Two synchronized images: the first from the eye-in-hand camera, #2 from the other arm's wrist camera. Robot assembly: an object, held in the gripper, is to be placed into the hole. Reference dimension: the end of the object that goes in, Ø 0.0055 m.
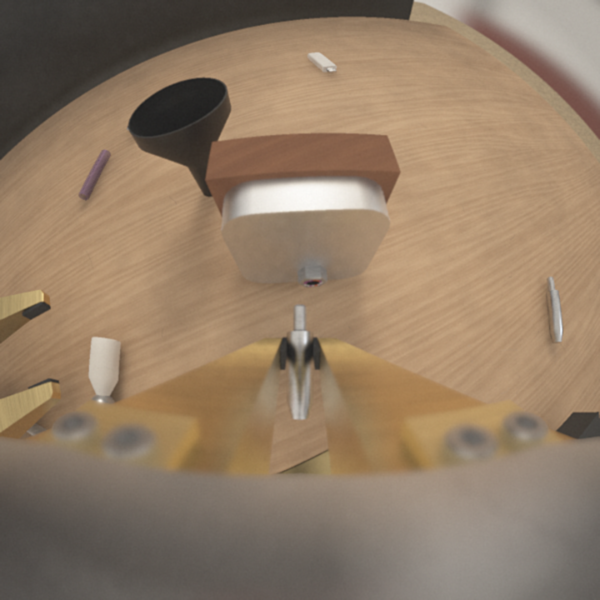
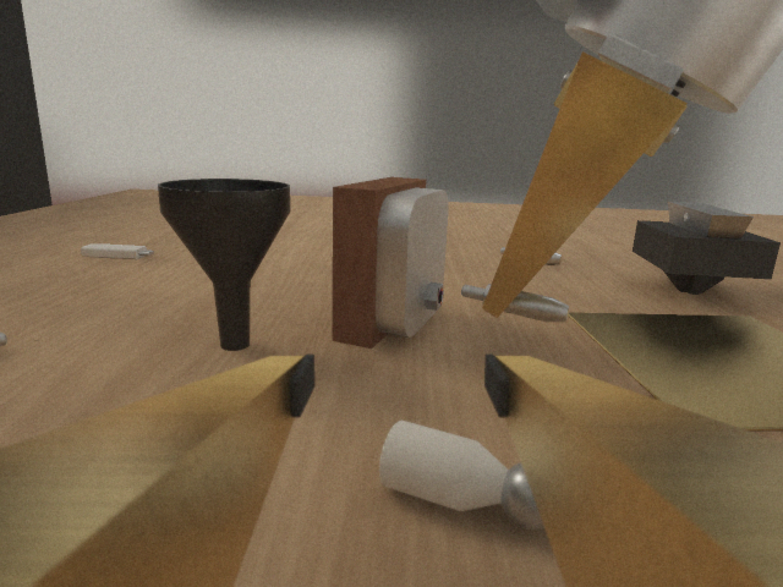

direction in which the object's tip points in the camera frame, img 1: [0.00, -0.98, 0.22]

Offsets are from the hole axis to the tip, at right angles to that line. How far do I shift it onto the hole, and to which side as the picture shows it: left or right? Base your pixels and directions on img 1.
6.2 mm to the right

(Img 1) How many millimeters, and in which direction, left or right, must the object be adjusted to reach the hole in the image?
6.2 mm, right
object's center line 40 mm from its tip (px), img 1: [299, 404]
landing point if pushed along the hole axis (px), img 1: [298, 278]
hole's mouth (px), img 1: [313, 283]
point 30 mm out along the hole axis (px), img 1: [318, 350]

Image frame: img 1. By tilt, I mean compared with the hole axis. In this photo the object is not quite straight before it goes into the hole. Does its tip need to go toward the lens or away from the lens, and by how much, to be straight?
Away from the lens, 3.5°

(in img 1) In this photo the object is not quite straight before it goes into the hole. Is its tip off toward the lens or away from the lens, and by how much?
Toward the lens, 3.5°
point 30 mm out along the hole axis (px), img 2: [504, 306]

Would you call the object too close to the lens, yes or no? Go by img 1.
Yes
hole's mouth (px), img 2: [440, 297]

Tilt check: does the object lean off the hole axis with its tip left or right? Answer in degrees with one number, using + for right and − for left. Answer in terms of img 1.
3.7

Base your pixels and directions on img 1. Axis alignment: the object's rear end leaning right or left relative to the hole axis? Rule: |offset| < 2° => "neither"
left
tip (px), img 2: [462, 290]
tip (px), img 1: [299, 305]
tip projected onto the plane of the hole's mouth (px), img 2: [437, 286]
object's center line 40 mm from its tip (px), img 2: [554, 310]
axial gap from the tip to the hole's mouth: 11.7 mm

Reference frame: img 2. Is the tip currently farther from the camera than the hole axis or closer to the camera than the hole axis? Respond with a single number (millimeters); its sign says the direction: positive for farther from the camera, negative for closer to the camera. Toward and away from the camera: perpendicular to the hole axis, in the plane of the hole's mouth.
-8.3
